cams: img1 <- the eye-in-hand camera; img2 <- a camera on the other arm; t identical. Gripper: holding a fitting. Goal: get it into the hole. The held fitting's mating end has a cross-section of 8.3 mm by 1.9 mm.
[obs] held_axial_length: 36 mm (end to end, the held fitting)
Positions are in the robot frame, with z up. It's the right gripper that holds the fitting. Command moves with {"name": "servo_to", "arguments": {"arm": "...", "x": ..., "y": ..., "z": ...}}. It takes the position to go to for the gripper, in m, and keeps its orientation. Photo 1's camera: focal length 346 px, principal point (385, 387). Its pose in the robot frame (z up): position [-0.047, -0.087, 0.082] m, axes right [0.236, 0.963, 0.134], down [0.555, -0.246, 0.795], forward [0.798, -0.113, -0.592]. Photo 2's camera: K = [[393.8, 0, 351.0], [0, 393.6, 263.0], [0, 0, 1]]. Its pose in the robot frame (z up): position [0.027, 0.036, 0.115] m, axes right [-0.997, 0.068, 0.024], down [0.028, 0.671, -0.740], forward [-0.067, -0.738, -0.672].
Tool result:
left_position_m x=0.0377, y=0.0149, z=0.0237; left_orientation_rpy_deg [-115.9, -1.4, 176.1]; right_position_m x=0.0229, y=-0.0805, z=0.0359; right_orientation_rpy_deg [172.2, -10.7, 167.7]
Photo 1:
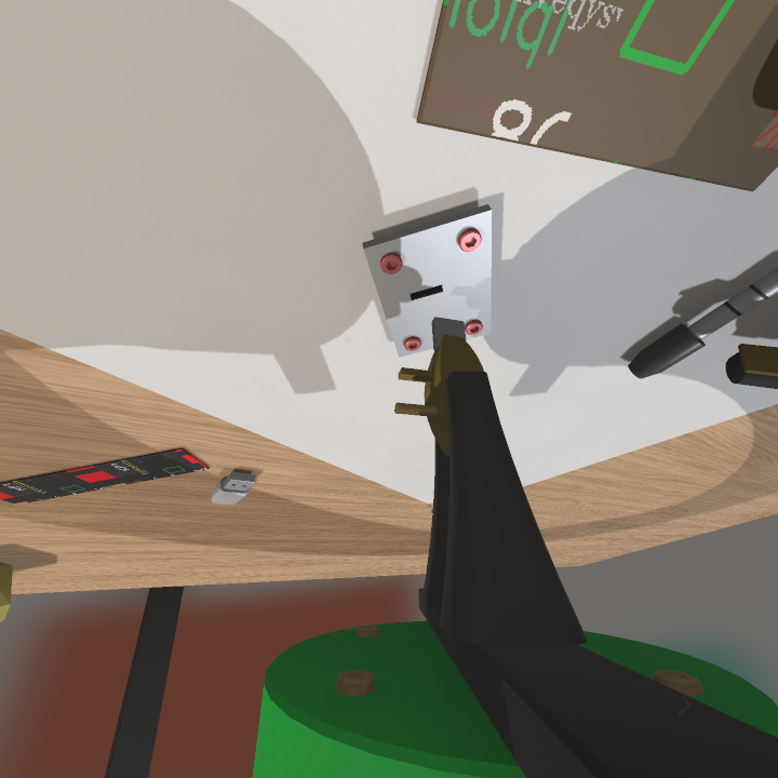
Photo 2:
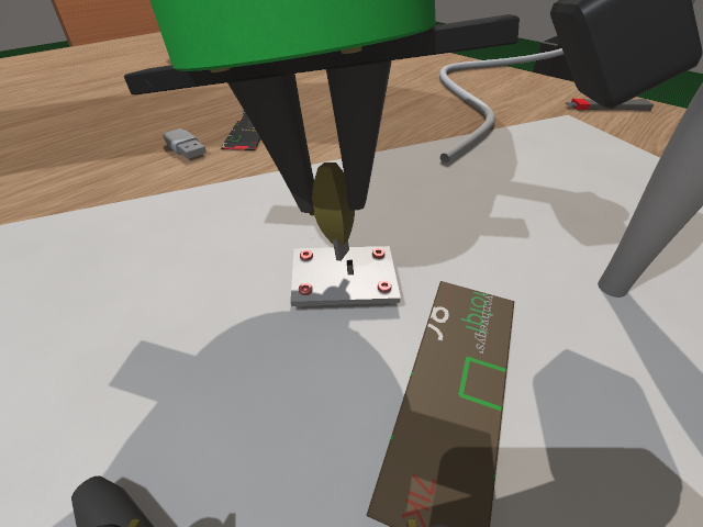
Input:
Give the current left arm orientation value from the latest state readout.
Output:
[-115.9, -1.4, 176.1]
